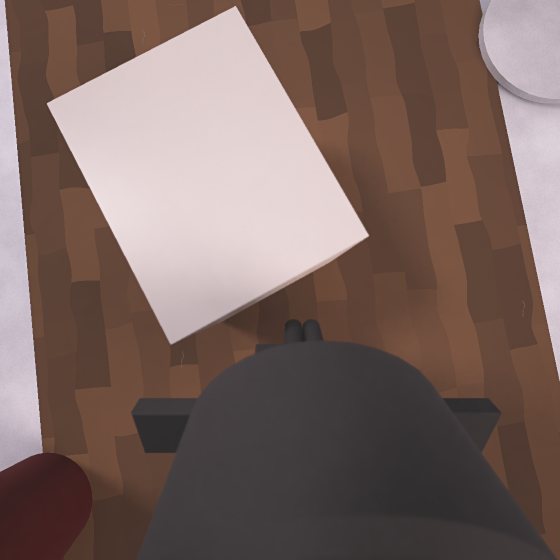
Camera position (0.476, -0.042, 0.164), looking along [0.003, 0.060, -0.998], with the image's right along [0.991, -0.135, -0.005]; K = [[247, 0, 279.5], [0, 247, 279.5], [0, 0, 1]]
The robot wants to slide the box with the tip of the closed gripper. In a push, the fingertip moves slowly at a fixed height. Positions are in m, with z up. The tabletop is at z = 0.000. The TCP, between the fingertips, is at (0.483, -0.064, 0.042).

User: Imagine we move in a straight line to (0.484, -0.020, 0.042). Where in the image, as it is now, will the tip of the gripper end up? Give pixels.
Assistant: (290, 248)

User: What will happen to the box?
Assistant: It slides, and turns counterclockwise by about 5° (seen from above).

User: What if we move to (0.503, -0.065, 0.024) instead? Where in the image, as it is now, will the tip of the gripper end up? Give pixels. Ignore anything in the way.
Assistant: (333, 328)

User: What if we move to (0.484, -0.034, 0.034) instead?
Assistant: (293, 276)

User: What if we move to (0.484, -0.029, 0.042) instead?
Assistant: (292, 265)

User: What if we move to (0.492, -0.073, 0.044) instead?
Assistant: (323, 353)

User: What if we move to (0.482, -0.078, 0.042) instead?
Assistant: (303, 366)

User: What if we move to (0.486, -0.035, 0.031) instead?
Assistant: (297, 279)

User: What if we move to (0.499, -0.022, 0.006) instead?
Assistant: (311, 259)

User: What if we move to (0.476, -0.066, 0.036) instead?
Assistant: (286, 341)
